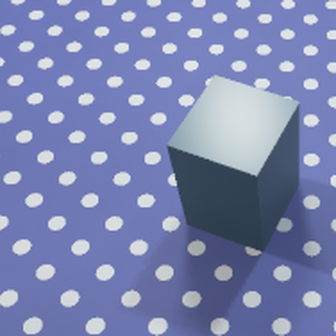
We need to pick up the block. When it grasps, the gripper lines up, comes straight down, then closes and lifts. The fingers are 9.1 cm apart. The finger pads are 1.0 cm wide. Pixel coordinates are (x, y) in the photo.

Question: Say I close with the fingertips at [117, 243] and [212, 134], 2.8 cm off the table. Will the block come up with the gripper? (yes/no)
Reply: no
